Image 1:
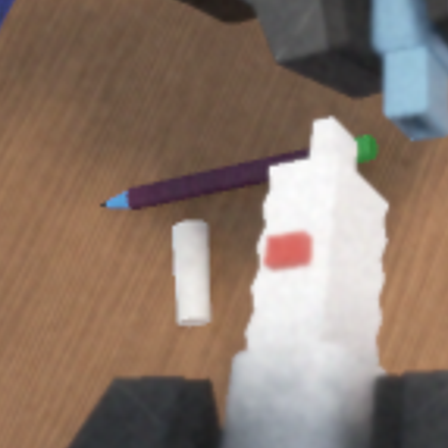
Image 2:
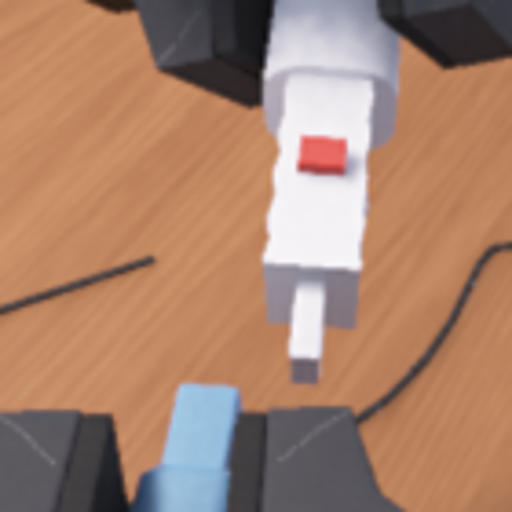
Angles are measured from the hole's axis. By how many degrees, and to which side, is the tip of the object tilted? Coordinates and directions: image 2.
3° to the right
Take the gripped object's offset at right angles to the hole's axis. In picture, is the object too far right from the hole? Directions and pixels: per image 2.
Yes
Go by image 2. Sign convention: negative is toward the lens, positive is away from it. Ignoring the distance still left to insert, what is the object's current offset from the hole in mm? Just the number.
-6
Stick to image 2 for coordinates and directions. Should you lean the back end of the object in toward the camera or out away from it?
away
